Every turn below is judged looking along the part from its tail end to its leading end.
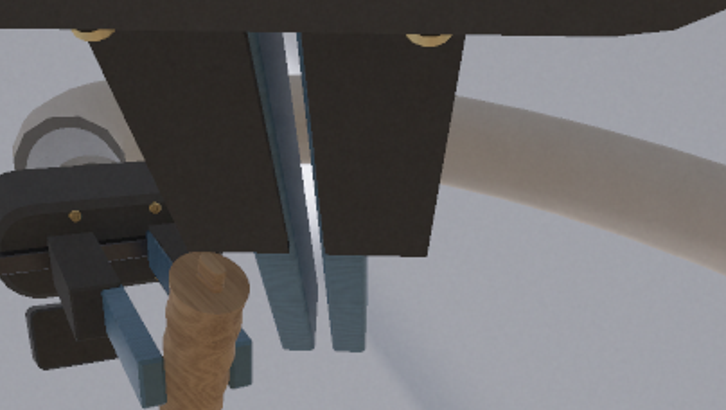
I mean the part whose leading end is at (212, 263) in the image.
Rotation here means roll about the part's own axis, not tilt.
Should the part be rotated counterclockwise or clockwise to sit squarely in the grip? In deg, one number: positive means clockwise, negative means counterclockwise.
-22
